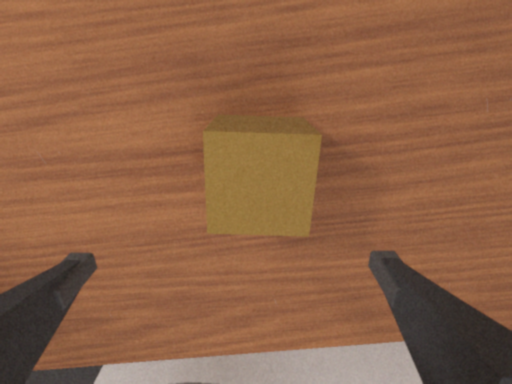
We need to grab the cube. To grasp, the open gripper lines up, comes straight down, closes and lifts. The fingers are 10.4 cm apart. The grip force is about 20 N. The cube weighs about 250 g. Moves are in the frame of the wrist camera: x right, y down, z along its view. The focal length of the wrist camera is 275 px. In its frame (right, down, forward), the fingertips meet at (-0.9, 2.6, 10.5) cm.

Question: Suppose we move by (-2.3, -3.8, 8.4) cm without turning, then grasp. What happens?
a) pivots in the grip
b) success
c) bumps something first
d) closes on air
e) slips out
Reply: c

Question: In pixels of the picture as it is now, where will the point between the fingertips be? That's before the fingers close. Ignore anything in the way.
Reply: (209, 173)

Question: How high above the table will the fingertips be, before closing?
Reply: 3.7 cm

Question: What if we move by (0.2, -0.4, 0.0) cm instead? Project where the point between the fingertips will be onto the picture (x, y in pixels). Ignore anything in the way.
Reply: (236, 248)

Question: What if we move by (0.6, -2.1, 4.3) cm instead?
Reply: (250, 200)

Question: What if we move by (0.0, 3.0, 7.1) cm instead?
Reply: (241, 279)

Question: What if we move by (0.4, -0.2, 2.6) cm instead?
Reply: (245, 241)

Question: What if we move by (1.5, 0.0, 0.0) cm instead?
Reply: (272, 259)

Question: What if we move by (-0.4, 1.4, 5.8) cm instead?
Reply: (233, 258)

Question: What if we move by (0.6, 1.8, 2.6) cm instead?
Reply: (250, 284)

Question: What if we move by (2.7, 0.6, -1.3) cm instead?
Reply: (308, 286)
